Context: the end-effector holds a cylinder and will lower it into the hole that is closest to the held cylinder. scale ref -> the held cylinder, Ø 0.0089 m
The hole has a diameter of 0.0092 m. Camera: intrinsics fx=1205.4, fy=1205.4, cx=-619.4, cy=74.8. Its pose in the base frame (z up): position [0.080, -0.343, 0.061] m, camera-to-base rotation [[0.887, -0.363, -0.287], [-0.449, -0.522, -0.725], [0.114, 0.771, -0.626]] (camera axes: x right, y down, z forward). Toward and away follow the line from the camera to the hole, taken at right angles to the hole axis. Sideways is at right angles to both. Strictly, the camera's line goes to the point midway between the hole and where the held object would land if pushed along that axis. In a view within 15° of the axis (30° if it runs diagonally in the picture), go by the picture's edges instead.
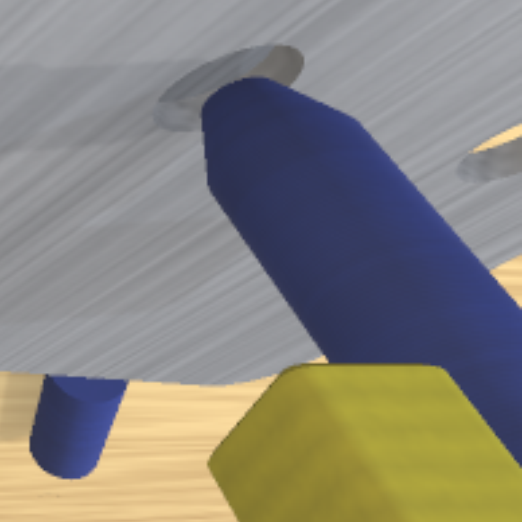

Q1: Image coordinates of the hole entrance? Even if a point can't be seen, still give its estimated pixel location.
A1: (226, 90)
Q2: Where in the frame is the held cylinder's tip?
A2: (239, 103)
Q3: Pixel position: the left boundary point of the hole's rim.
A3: (155, 123)
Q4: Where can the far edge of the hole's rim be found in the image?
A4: (245, 115)
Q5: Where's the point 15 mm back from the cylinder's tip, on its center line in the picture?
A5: (379, 282)
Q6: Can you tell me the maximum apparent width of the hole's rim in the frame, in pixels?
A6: 162
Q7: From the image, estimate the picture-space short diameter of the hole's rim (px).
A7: 64
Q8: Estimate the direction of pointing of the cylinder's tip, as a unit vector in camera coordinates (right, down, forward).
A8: [0.00, -0.67, 0.75]
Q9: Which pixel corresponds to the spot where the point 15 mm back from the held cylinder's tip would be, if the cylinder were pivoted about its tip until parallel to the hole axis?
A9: (382, 303)
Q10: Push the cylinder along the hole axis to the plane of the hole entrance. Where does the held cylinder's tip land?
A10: (234, 96)
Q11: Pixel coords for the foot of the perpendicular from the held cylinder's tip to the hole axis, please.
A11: (232, 97)
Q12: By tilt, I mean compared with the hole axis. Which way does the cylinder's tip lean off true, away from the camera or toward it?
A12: Away
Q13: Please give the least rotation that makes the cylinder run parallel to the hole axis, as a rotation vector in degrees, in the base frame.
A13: [11, 2, 0]
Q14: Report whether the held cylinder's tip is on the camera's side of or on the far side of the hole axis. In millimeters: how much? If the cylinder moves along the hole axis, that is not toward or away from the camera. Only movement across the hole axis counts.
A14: 1 mm to the far side
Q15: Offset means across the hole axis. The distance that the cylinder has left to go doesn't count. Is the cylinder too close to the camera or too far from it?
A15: Too far
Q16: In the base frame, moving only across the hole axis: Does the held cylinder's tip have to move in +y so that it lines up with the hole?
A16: Yes
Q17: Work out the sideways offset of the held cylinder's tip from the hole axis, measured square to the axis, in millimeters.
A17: 1
